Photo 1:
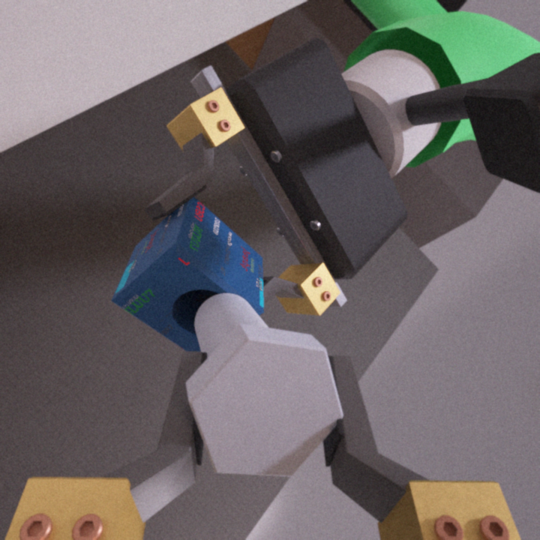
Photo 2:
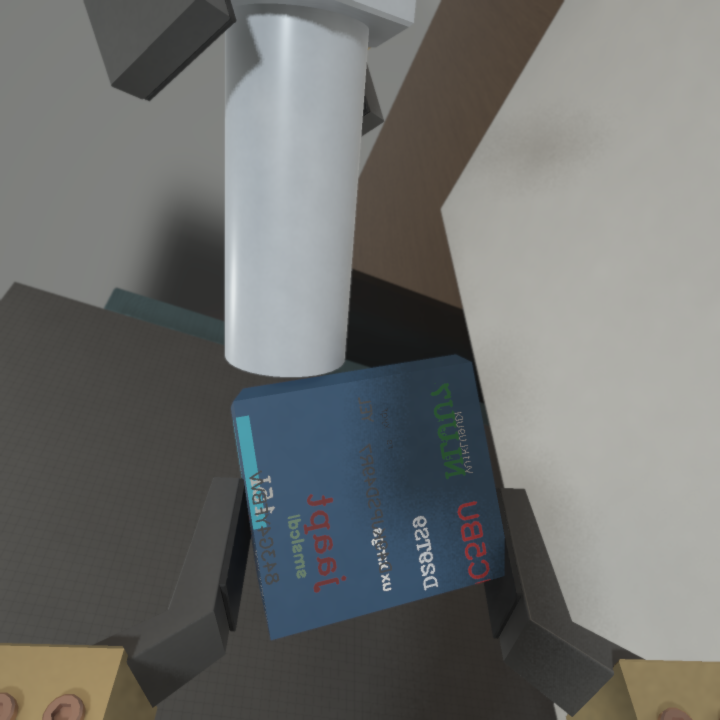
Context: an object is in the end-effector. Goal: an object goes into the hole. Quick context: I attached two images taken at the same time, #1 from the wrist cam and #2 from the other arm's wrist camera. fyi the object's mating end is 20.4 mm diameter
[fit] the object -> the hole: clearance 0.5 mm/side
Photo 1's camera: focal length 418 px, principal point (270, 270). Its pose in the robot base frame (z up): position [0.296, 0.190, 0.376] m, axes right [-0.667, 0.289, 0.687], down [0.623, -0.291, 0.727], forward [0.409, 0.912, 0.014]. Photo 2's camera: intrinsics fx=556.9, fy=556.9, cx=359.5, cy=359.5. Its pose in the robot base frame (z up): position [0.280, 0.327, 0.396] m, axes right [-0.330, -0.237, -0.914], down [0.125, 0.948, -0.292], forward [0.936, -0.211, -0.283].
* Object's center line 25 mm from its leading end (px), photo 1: (239, 349)

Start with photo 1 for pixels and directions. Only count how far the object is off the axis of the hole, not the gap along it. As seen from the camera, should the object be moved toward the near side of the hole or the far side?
far

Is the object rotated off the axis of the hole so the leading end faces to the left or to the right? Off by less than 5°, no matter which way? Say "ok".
Left

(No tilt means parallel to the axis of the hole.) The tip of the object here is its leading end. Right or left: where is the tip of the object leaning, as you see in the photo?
left
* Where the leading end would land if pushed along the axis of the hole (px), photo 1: (225, 313)

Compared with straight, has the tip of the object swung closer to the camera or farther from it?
farther
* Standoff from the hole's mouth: 4.8 mm
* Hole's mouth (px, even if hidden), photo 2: (314, 380)
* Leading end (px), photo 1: (225, 322)
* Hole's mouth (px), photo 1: (203, 313)
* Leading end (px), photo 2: (285, 355)
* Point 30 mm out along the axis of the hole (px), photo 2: (288, 223)
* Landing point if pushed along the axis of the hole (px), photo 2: (290, 383)
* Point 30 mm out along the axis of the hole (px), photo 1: (192, 382)
